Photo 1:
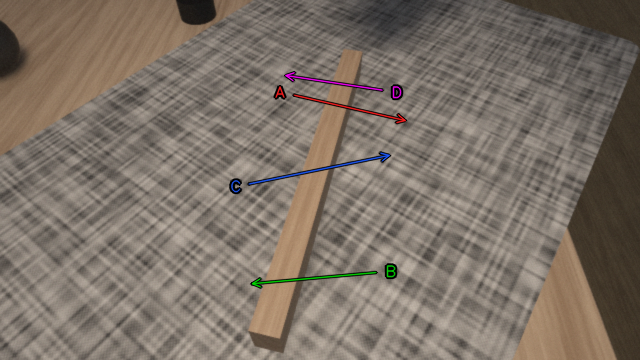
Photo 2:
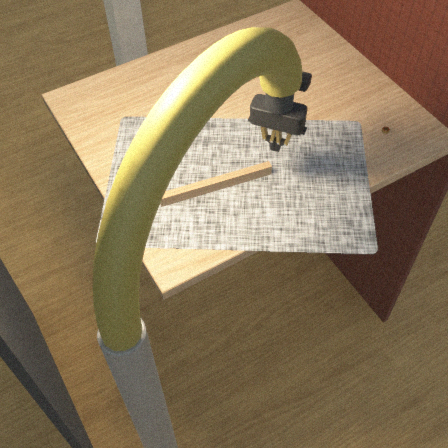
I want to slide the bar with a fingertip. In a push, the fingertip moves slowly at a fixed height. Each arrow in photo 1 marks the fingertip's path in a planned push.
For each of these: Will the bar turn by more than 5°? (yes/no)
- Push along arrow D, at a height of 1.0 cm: yes
